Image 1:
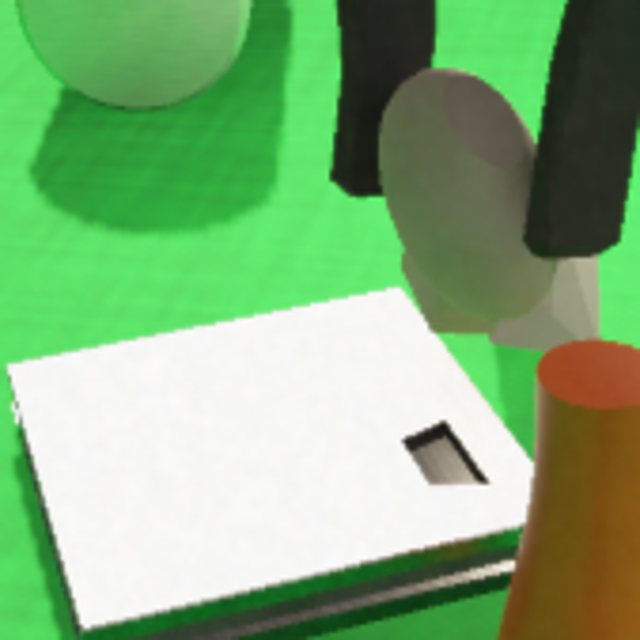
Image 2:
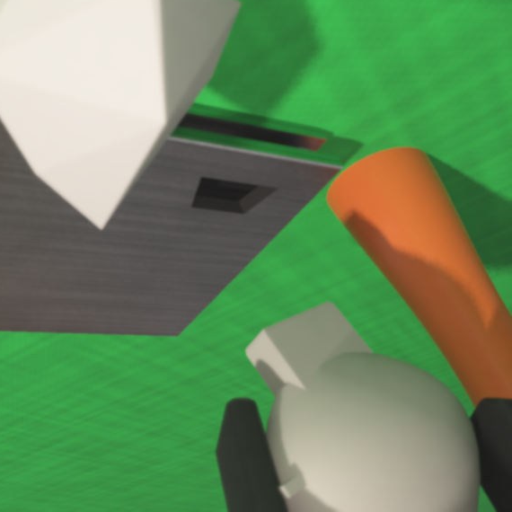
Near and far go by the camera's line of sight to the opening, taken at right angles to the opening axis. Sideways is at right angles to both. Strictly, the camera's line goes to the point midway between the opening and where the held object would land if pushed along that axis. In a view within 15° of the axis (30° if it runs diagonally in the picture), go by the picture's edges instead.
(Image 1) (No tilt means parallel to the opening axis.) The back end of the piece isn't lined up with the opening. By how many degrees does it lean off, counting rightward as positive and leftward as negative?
+8°

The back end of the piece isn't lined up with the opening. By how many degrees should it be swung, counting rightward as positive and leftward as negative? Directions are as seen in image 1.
-8°

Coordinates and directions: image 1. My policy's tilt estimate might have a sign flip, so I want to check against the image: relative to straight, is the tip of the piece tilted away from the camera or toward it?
The tip is tilted away from the camera.
